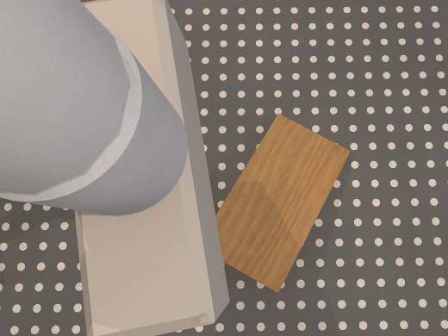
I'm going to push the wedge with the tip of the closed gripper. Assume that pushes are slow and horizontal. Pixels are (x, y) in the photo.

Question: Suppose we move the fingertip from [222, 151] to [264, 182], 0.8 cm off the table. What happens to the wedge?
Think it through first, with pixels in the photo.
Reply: In the photo, it goes mostly right.
The center of mass is at [268, 214].
The push's line passes above the center of mass.
Pushing right, above the center of mass, turns it clockwise.
Answer: It slides, and turns clockwise by about 20° (seen from above).
